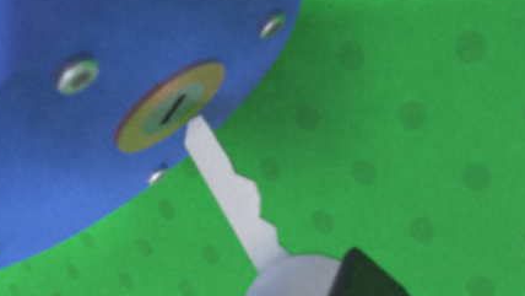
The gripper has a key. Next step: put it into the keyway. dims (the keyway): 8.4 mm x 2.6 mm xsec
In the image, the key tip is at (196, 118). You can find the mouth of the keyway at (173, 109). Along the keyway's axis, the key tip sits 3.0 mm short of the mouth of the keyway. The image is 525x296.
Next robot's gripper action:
Swing the key's tail end 10° to the right and 9° toward the viewer, pivoting on its tip. Roll it 27° anticlockwise, as seen from its tail end. Move the key 2.1 mm to the left and 2.6 mm toward the viewer. Then slide it straight in.
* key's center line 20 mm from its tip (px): (251, 214)
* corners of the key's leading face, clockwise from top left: (188, 121), (199, 115), (203, 115), (192, 121)
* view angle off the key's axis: 83°
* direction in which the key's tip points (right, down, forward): [-0.48, -0.86, -0.14]
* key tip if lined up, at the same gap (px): (184, 122)
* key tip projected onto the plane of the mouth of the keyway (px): (185, 105)
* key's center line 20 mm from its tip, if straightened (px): (266, 203)
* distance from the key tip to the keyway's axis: 3.4 mm
